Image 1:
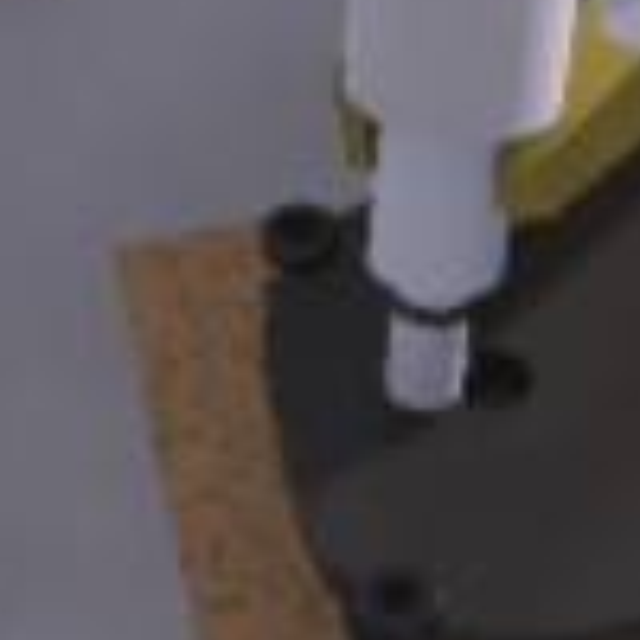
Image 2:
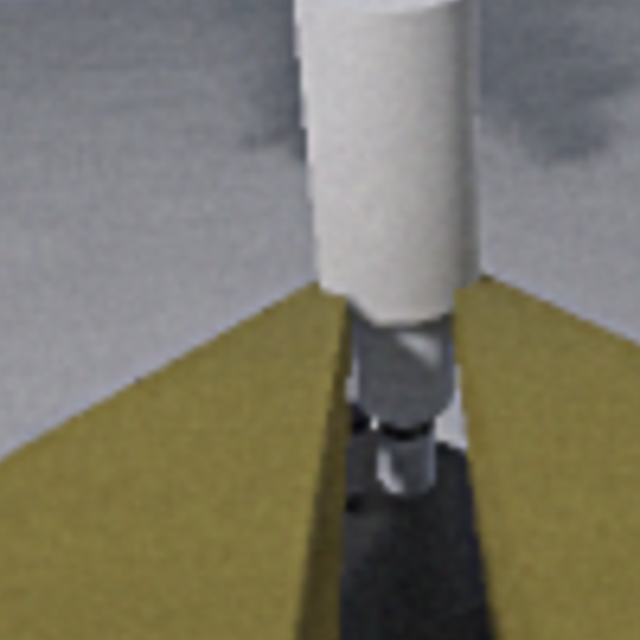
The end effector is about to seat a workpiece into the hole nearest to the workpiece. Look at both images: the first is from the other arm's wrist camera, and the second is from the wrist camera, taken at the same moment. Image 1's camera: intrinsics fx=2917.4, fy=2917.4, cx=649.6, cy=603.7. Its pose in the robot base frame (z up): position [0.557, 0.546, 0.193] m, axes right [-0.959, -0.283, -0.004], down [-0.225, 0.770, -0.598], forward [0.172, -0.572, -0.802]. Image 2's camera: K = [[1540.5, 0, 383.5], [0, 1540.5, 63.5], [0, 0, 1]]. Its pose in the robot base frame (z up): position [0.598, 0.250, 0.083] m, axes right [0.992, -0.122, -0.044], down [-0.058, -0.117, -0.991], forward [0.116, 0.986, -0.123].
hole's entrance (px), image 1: [492, 381]
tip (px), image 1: [423, 390]
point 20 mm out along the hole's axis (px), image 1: [479, 202]
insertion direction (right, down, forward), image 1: [0.00, 0.60, 0.80]
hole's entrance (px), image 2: [370, 503]
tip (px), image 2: [409, 477]
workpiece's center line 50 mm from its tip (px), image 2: [388, 59]
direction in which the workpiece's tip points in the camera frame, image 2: [0.04, 0.90, 0.44]
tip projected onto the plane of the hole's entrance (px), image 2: [409, 487]
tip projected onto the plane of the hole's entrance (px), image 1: [423, 399]

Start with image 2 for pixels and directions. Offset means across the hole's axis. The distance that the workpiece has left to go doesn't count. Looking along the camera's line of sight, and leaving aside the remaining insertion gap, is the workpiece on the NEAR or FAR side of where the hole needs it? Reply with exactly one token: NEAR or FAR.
FAR

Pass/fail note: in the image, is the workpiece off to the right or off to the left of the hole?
Off to the right

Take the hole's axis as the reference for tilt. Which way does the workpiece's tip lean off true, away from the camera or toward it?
Away

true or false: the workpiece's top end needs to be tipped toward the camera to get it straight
false

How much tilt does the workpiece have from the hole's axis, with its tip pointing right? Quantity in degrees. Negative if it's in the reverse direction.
0

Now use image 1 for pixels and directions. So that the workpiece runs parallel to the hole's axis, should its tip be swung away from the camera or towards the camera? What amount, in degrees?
away, 17°

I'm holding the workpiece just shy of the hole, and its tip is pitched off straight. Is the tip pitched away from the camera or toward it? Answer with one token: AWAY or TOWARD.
TOWARD

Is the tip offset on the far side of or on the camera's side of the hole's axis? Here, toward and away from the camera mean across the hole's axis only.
camera's side

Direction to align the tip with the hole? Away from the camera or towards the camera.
away

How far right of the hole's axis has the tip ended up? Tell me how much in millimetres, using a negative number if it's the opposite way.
-5.5
